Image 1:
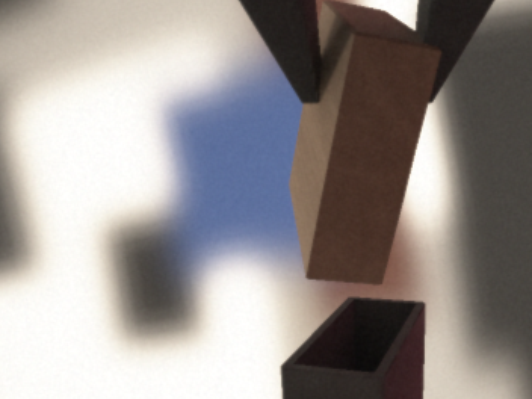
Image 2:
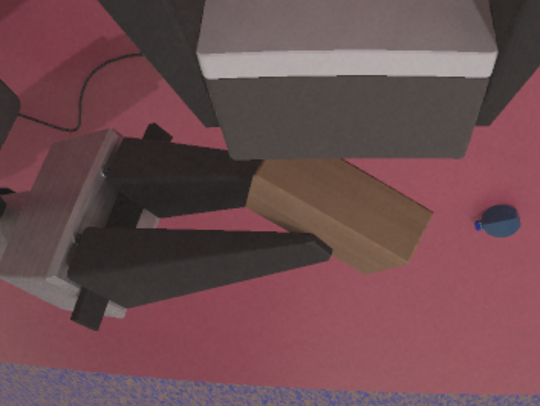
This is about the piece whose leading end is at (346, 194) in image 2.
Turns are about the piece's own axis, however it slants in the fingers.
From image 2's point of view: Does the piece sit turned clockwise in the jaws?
Yes
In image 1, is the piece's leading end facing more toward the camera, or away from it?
Away
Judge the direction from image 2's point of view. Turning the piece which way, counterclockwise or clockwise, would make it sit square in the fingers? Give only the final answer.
Counterclockwise
